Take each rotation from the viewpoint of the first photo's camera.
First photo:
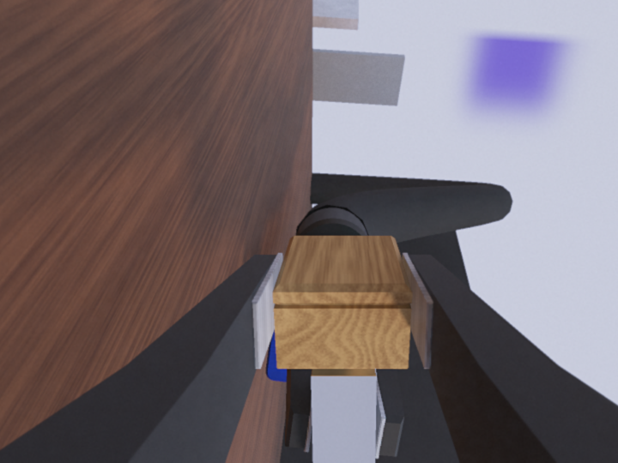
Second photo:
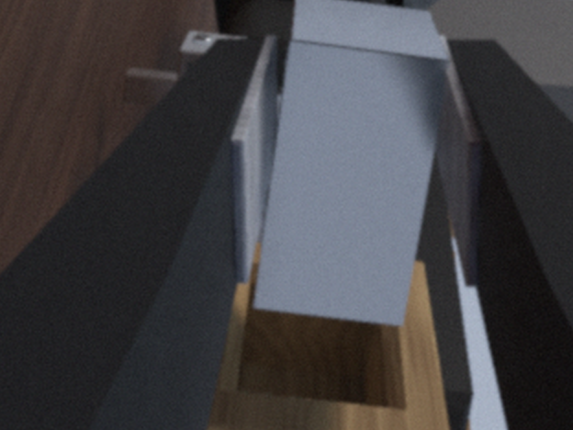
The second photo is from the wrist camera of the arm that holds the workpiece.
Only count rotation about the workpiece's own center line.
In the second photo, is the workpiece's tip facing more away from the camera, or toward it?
away
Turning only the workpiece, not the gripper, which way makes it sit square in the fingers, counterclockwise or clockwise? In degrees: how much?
counterclockwise, 2°
